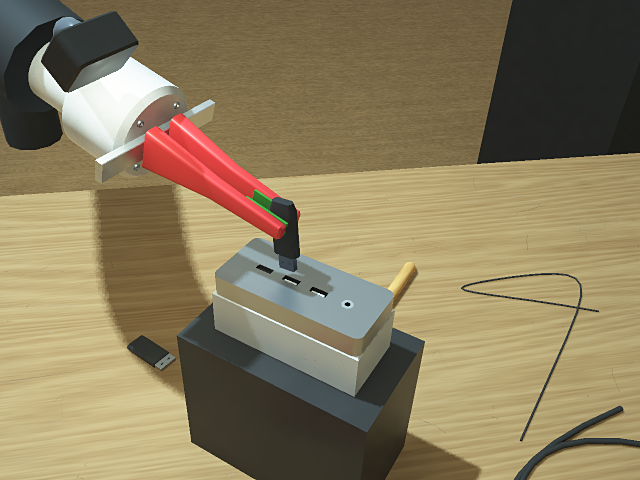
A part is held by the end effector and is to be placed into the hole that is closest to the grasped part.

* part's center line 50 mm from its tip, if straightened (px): (289, 207)
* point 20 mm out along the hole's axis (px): (291, 257)
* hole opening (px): (291, 280)
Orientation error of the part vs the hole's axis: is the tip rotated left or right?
right
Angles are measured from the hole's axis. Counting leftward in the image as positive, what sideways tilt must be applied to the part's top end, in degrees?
-4.6°
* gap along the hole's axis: 8.5 mm
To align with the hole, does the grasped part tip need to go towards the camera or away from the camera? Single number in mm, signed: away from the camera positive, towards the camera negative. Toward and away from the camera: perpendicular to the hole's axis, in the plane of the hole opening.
-2.5
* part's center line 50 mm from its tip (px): (282, 204)
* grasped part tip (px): (288, 268)
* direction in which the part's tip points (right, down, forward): [0.04, 0.82, 0.56]
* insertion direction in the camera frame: [-0.04, 0.80, 0.60]
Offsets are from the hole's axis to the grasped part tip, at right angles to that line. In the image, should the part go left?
No
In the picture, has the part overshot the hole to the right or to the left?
It has overshot to the left.
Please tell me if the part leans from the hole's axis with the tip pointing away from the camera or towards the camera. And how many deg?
towards, 3.0°
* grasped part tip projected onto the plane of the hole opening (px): (288, 277)
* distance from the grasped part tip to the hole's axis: 3.3 mm
